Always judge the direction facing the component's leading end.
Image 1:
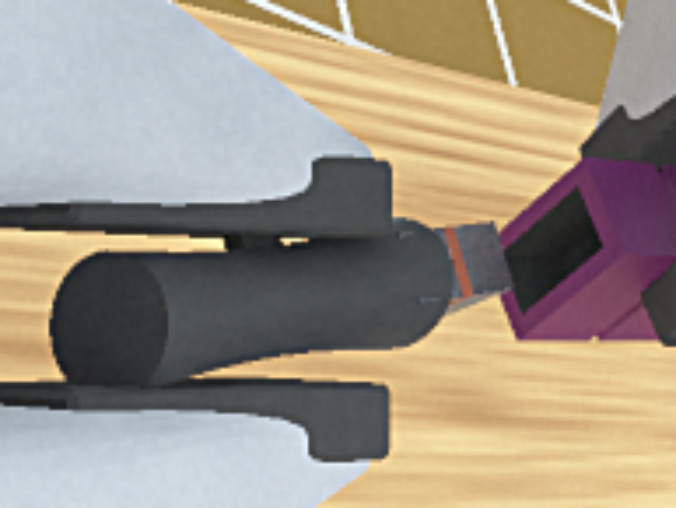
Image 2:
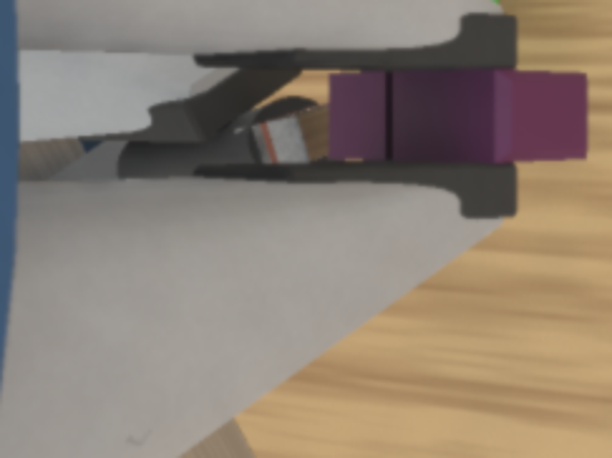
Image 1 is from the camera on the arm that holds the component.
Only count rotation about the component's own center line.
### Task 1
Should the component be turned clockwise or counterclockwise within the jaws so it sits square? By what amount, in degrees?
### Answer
17° counterclockwise
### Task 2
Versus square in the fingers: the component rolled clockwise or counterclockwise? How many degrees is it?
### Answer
17° clockwise
